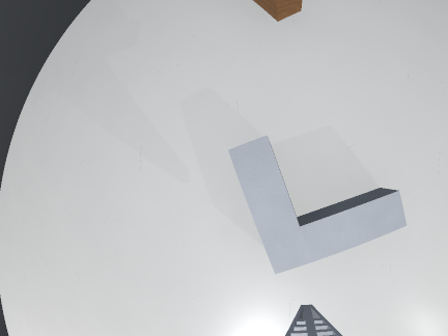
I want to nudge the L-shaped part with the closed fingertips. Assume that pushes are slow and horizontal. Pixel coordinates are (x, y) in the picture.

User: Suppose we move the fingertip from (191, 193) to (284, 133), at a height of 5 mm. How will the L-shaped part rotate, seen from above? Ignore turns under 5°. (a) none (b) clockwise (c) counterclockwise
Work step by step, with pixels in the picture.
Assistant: In the picture, it goes mostly right.
The center of mass is at (309, 212).
The push's line passes above the center of mass.
Pushing right, above the center of mass, turns it clockwise.
Answer: b
